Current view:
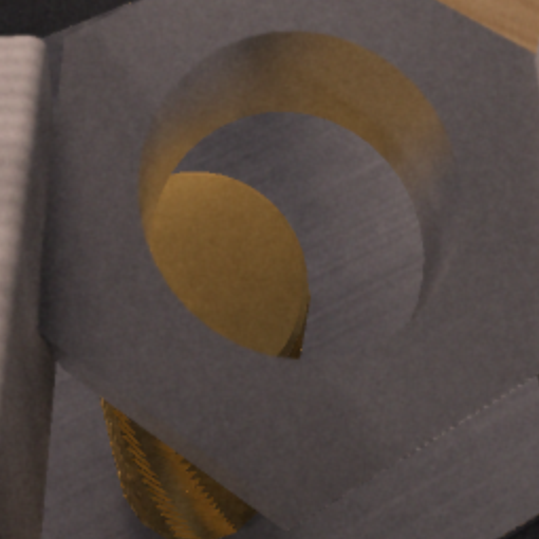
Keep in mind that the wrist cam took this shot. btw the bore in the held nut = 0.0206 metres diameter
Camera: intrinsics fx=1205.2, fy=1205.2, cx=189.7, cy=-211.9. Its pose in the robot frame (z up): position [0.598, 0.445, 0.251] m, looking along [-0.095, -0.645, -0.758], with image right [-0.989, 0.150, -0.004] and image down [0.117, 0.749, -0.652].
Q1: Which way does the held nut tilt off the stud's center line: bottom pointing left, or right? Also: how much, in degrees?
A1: right, 0.1°
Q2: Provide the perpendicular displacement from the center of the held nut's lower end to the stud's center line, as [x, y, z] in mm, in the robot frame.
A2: [6.6, -2.7, 0.0]
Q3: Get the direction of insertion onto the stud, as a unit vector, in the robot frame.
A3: [0.00, 0.00, -1.00]
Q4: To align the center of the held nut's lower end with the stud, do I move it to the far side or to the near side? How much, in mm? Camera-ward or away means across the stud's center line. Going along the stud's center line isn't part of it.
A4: far side, 1.0 mm
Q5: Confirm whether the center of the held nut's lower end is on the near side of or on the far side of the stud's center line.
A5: near side
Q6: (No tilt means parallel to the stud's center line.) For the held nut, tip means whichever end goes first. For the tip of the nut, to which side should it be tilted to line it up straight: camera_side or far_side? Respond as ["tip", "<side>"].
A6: ["tip", "camera_side"]
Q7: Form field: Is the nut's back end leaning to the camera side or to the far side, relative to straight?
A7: The back end leans 7.4° to the camera side.
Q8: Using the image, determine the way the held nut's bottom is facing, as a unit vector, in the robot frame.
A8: [-0.03, -0.12, -0.99]
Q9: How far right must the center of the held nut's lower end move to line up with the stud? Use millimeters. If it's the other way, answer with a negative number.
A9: -7.1
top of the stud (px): [194, 278]
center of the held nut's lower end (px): [286, 245]
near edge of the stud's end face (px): [183, 394]
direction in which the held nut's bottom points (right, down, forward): [0.02, 0.55, 0.84]
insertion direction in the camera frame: [0.00, 0.65, 0.76]
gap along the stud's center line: 12.3 mm
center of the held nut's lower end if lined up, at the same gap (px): [194, 223]
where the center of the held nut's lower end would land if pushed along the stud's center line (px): [278, 299]
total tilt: 7.4°
